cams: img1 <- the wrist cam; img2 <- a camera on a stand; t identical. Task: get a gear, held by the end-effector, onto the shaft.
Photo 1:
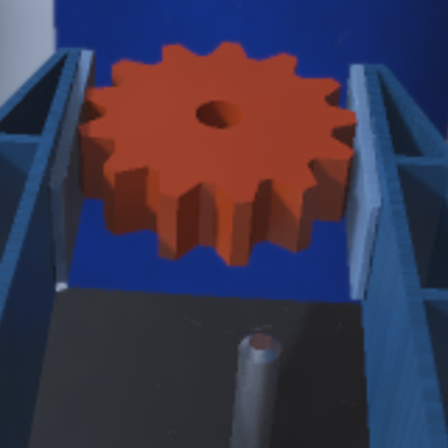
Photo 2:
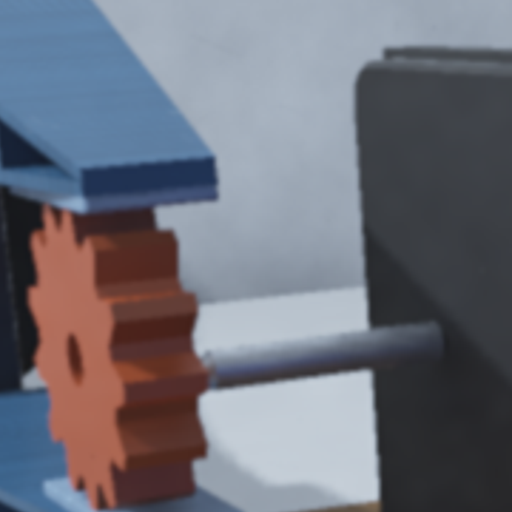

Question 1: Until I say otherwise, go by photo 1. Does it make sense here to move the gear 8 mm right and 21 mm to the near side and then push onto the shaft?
Yes. It's already straight, so go ahead.
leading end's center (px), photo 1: (216, 175)
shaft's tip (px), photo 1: (261, 342)
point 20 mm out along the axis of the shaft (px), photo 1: (272, 232)
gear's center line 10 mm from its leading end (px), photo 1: (219, 118)
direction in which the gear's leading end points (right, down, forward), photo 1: [-0.03, 0.83, 0.56]
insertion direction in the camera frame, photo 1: [-0.03, 0.83, 0.56]
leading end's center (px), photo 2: (156, 349)
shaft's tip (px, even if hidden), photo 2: (201, 372)
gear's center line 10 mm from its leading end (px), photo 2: (81, 359)
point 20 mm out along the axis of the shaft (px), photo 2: (63, 390)
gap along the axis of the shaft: 13 mm
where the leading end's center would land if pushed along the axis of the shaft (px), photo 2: (249, 338)
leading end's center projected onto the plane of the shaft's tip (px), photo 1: (212, 242)
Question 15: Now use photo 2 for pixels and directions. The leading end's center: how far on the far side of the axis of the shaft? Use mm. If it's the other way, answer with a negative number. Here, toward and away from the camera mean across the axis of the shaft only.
-22
